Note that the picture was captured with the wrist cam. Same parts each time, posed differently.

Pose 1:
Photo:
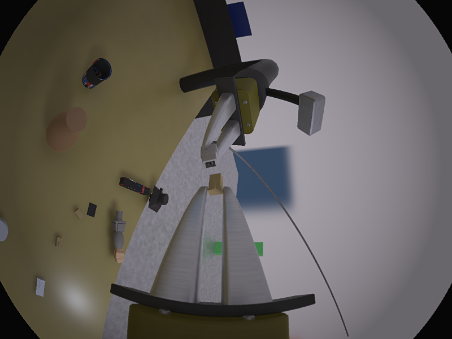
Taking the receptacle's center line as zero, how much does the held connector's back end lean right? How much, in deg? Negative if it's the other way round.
-6
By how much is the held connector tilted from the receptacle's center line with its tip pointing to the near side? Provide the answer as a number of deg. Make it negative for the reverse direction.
+2
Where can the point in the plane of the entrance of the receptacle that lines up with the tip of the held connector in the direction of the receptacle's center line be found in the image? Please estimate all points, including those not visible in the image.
(215, 160)

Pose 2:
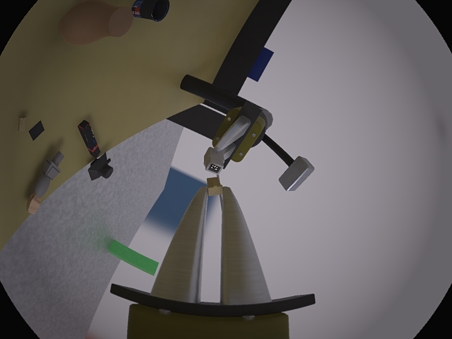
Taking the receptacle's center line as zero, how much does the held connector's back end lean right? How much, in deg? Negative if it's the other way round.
+7
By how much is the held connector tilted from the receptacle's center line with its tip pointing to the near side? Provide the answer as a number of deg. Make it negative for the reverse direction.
-11
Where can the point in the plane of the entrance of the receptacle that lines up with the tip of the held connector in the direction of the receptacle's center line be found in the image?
(212, 172)

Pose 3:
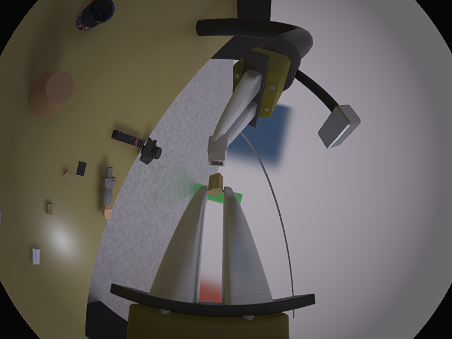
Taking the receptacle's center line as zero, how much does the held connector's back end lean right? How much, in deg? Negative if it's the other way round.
0
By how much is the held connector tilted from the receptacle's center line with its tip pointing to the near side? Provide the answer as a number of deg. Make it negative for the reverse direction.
-19
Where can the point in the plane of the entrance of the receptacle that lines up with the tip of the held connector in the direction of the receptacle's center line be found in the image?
(217, 165)

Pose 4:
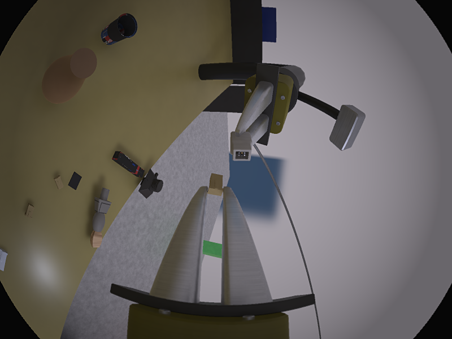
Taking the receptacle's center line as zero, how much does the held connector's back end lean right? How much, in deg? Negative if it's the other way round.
0
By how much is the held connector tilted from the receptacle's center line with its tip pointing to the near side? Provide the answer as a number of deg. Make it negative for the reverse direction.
0
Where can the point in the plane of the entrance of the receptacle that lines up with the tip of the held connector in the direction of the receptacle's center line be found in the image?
(216, 176)

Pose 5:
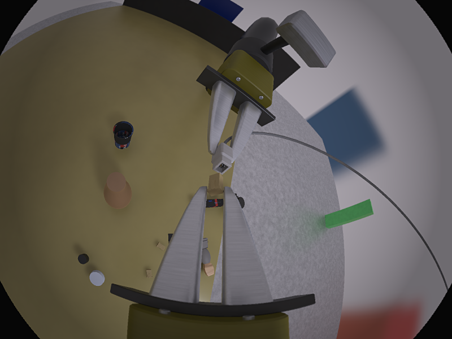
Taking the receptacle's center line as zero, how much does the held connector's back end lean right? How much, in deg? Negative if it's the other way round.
0
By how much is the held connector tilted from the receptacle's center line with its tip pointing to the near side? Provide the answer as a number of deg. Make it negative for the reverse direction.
0
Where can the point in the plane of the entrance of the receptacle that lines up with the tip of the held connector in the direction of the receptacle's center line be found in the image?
(216, 170)

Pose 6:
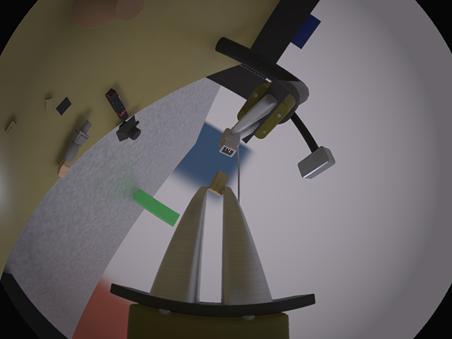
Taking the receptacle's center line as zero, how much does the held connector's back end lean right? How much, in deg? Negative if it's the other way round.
-14
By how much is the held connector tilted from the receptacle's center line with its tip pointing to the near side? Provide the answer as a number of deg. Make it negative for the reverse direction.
+15
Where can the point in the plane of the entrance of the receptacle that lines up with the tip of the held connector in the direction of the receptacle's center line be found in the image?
(227, 151)

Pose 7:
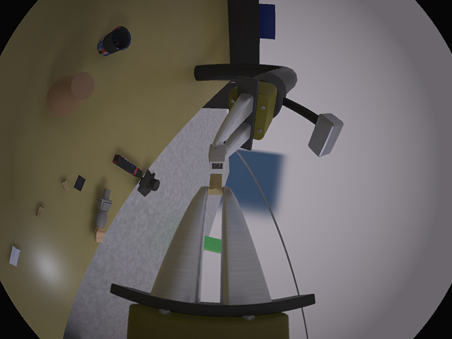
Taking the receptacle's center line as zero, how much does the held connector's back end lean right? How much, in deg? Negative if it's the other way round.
0
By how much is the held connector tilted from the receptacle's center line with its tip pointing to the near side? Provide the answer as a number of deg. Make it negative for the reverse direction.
0
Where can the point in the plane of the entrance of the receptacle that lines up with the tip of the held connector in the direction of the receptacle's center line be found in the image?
(217, 166)

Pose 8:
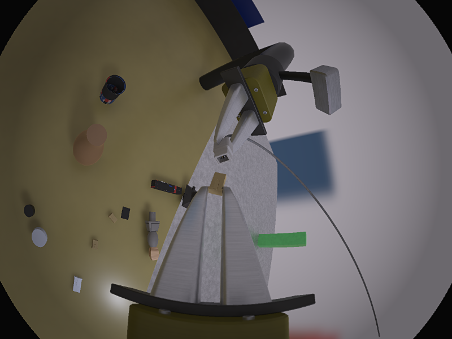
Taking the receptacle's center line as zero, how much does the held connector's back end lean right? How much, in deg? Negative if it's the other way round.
-13
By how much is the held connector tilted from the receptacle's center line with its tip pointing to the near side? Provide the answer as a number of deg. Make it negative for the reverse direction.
+9
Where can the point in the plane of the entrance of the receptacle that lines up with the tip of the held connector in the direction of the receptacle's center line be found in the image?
(221, 157)
